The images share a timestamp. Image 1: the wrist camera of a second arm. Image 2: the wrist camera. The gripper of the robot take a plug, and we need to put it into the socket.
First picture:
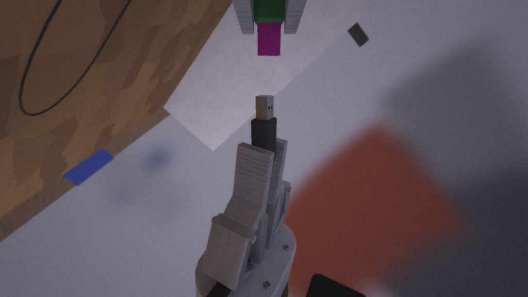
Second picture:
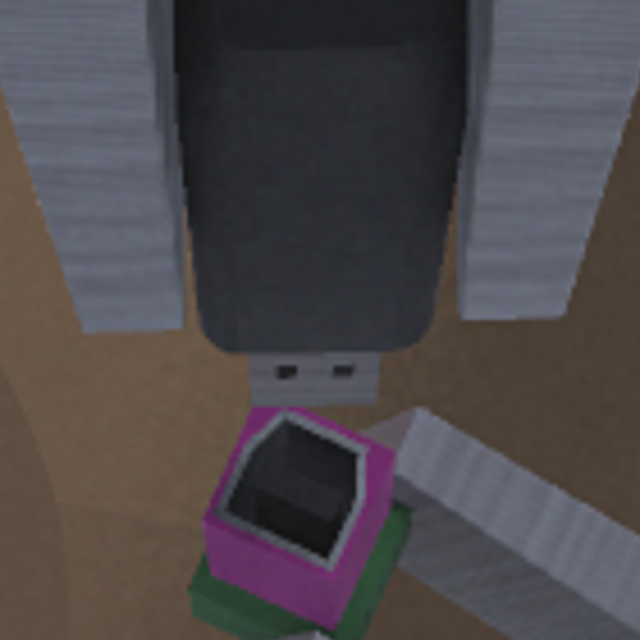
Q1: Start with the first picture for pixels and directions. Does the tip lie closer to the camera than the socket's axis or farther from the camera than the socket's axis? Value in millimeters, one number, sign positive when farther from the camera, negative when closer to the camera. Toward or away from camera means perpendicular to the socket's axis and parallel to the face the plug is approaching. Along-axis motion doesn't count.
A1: -0.1

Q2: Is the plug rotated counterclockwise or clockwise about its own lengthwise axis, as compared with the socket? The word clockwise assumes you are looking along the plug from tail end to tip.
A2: counterclockwise

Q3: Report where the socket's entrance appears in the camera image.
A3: (268, 55)

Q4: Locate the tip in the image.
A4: (264, 95)

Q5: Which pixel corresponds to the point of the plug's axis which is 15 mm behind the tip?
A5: (264, 124)

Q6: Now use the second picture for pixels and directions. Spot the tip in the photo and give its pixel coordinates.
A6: (312, 348)

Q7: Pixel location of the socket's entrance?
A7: (298, 486)

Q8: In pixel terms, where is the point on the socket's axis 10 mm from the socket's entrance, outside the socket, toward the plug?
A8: (297, 435)

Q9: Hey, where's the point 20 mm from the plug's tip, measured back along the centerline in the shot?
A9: (317, 193)

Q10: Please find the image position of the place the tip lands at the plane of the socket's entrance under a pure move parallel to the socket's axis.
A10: (312, 458)

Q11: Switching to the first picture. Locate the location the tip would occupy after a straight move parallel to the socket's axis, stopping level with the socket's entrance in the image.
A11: (264, 55)
